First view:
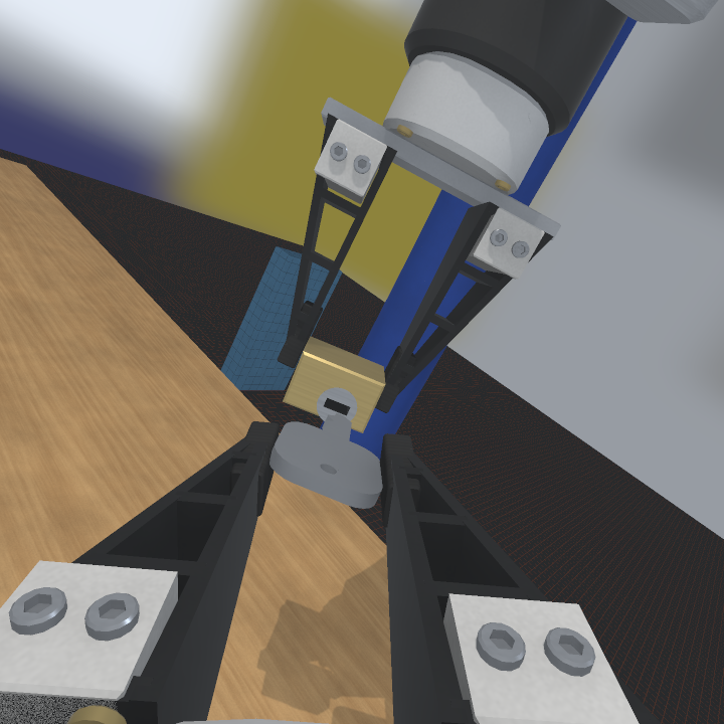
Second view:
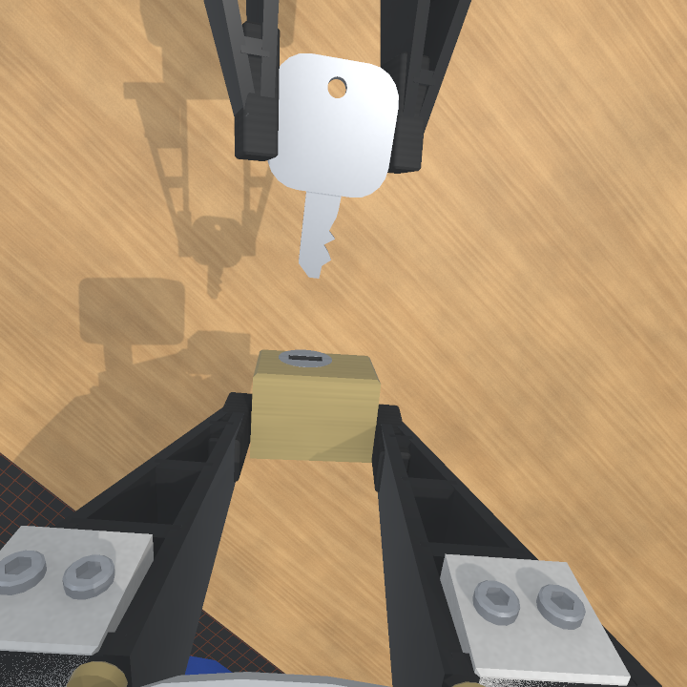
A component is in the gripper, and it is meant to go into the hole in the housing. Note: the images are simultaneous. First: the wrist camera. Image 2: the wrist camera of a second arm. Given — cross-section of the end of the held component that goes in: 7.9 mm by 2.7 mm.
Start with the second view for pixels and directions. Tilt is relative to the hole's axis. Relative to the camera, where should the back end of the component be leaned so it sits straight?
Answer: Away from the camera

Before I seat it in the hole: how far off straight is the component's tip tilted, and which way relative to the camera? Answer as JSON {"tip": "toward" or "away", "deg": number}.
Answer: {"tip": "away", "deg": 3}

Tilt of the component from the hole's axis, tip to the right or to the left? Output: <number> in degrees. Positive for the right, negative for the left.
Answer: -3

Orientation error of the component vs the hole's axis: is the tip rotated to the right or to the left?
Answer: Left

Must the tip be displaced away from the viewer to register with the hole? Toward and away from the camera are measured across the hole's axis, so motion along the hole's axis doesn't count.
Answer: Yes

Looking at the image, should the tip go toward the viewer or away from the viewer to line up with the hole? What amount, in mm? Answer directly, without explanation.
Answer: 5.4 mm away

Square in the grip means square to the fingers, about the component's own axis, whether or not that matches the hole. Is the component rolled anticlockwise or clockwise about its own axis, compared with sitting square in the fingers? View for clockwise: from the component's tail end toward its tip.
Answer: Clockwise

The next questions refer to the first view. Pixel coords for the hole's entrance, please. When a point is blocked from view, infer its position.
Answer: (336, 406)

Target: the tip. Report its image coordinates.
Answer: (338, 418)

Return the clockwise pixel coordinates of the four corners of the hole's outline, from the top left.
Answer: (327, 397), (350, 407), (346, 415), (323, 406)

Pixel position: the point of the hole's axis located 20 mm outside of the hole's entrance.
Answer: (333, 431)

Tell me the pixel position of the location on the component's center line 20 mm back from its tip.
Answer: (332, 443)

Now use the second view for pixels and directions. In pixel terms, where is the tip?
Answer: (313, 276)

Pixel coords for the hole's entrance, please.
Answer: (305, 358)

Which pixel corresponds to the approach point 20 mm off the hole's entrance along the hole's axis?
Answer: (310, 281)

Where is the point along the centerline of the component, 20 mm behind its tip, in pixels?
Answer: (324, 188)

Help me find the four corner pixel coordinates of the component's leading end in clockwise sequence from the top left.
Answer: (308, 274), (318, 275), (319, 278), (308, 277)

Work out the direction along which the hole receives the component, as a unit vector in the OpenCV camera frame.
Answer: [-0.09, 0.95, 0.29]

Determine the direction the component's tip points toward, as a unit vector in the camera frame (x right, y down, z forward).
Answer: [-0.14, 0.93, 0.34]

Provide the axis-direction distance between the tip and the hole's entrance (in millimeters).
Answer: 22.1

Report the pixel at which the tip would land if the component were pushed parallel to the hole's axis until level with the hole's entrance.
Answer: (307, 365)

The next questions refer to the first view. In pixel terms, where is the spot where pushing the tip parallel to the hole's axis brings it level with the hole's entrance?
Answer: (341, 392)

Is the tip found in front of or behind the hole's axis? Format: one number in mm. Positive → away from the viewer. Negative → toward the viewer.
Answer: -5.3

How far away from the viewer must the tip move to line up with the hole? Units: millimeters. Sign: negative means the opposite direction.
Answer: 5.3

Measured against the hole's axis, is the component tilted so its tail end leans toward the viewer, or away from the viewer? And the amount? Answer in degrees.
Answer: 4° toward

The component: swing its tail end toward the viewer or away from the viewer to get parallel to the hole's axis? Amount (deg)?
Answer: 4° away
